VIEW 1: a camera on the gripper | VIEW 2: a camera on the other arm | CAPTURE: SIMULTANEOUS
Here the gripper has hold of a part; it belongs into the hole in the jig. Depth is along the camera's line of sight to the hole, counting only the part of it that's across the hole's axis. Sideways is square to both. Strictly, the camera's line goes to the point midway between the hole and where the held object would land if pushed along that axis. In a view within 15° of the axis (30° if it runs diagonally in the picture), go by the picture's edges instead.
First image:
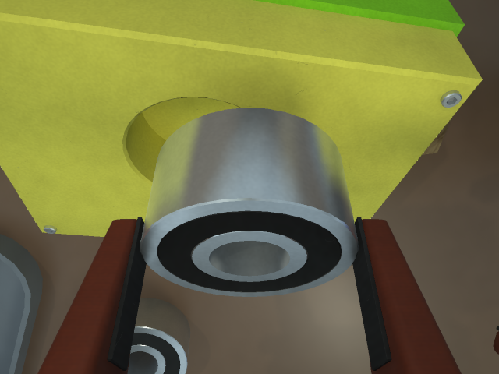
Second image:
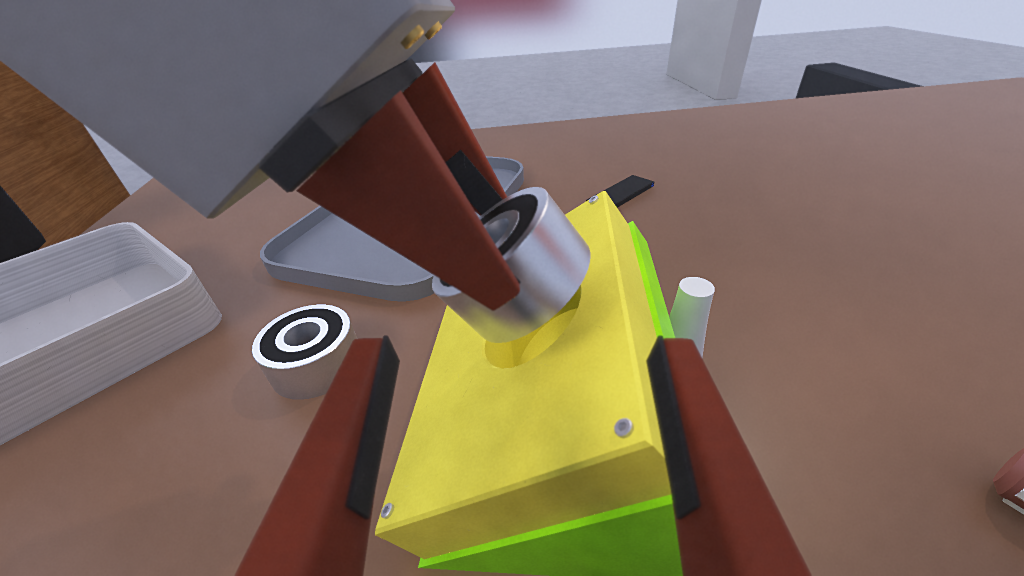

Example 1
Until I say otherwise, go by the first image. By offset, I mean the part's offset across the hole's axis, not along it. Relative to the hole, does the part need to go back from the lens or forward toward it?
Back from the lens, 15 mm.
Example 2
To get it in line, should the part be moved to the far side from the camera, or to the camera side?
To the far side from the camera, 15 mm.
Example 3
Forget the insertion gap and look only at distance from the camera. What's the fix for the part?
Move it away from the camera.
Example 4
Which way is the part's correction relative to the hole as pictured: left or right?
Left
